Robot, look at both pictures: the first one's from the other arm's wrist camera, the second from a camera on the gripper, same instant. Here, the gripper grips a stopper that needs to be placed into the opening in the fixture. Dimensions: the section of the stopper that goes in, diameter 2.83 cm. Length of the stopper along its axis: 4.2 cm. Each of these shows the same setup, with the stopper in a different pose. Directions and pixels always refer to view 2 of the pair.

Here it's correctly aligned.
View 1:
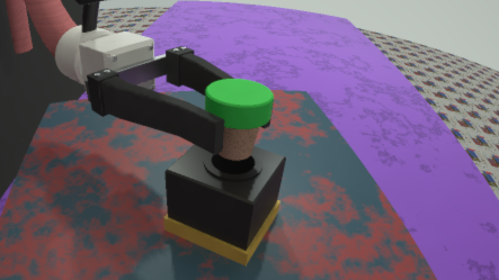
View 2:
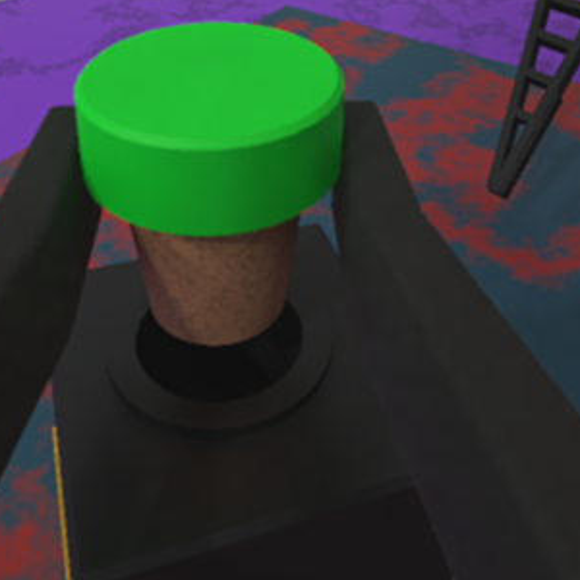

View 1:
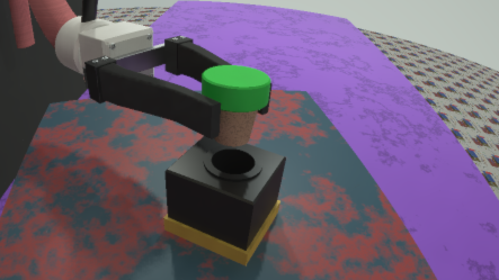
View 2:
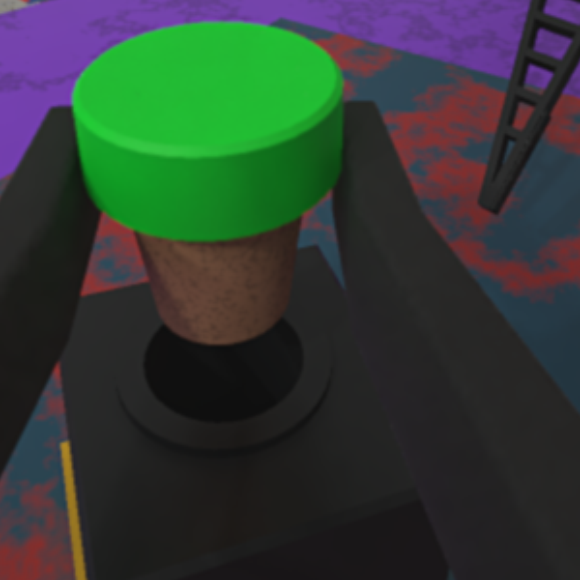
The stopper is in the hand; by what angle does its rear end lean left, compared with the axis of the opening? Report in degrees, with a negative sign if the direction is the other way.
+2

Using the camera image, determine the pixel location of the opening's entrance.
(224, 356)

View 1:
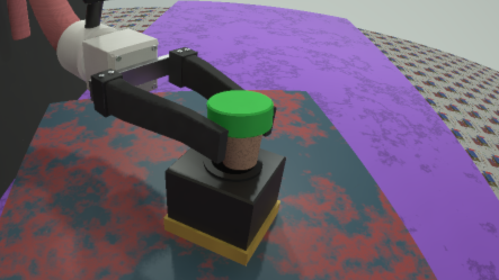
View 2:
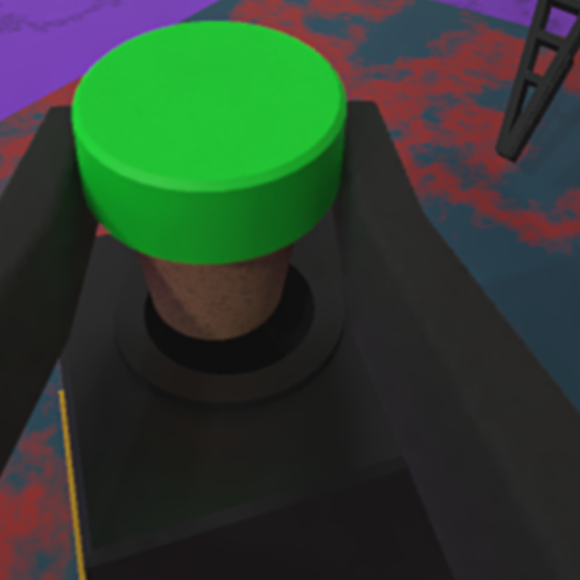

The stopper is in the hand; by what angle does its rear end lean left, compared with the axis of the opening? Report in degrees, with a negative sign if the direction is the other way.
0

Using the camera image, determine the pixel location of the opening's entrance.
(229, 304)

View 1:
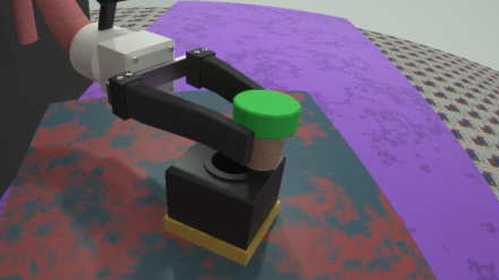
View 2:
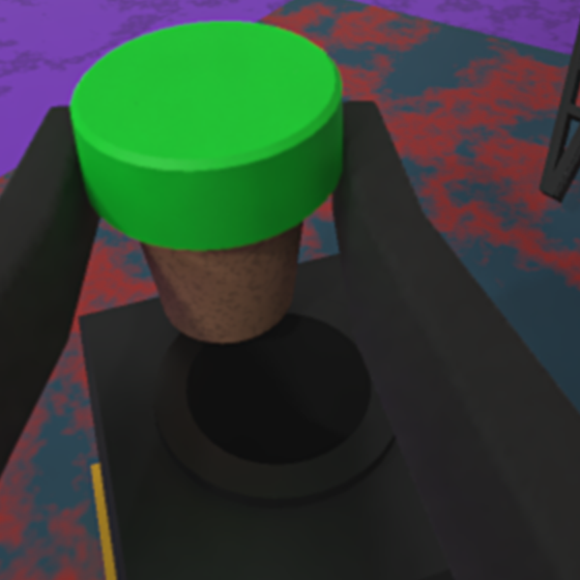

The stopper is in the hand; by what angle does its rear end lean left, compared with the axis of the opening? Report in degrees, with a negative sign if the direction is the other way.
+2

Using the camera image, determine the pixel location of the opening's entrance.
(278, 381)

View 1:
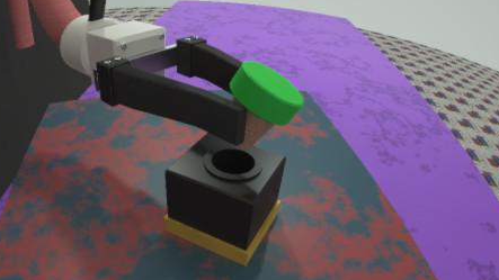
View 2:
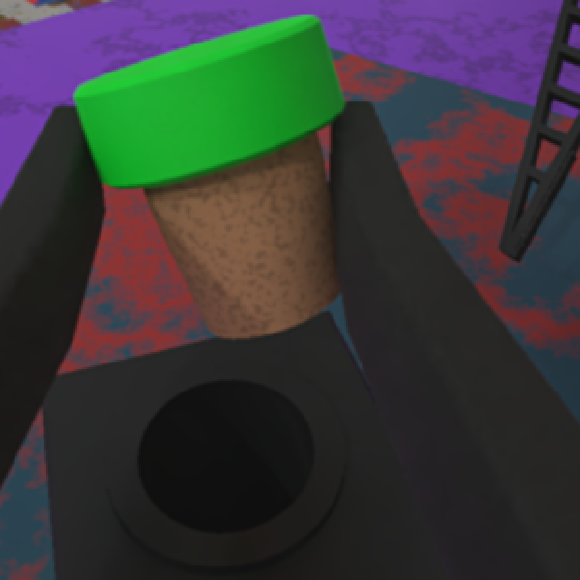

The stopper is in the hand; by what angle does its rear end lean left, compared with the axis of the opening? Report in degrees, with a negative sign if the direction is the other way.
+16

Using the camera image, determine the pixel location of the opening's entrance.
(226, 448)
